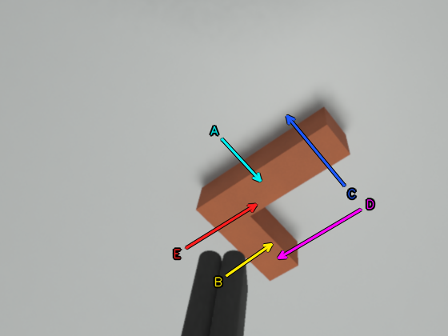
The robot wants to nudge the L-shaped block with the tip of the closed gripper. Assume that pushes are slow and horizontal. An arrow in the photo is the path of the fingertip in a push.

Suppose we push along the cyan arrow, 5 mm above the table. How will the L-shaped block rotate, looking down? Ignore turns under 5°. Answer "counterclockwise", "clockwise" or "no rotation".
no rotation
